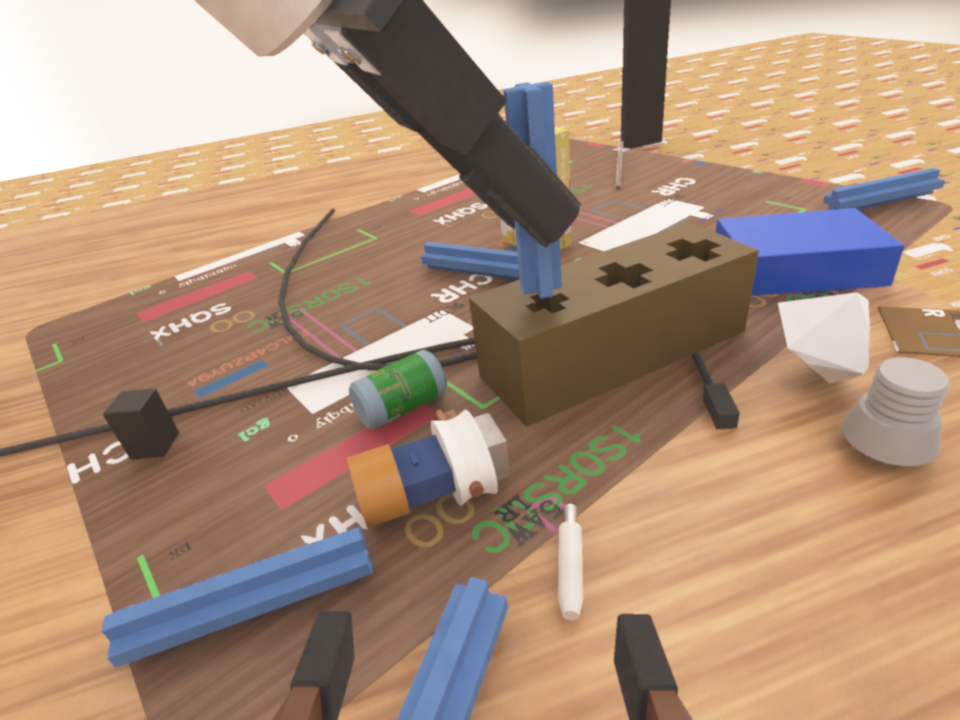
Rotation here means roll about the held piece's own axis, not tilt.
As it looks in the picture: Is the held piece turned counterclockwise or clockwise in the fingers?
clockwise
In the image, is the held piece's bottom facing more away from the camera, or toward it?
away
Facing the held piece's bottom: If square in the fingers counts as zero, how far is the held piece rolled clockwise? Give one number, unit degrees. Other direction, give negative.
-15
